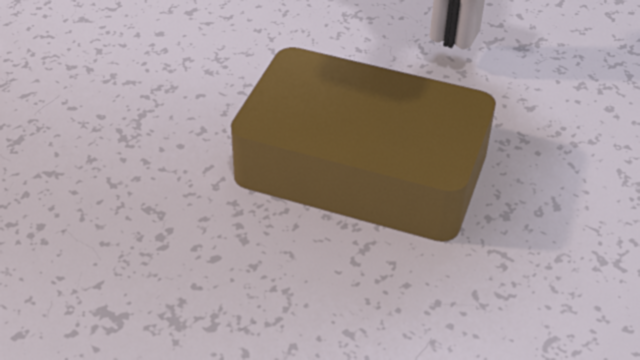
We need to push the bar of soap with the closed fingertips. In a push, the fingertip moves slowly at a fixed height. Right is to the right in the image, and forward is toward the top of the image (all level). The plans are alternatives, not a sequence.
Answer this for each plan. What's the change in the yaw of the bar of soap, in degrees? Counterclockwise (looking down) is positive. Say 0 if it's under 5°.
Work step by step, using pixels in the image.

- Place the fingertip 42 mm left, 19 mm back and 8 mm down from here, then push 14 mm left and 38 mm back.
Center of mass: (363, 139)
Path: (359, 76) to (328, 134)
Looking along the push, its line passes 17 mm right of the center of mass.
Pushing on the right turns it counterclockwise.
Answer: 22

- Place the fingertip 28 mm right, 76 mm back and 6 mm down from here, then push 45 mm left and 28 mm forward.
Center of mass: (363, 139)
Path: (543, 165) to (423, 116)
Looking along the push, its line passes 31 mm right of the center of mass.
Pushing on the right turns it counterclockwise.
Answer: 22

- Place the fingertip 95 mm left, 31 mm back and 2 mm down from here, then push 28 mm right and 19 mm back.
Center of mass: (363, 139)
Path: (235, 80) to (300, 109)
Looking along the push, its line passes 2 mm left of the center of mass.
That leaves almost no lever to turn it.
Answer: 0
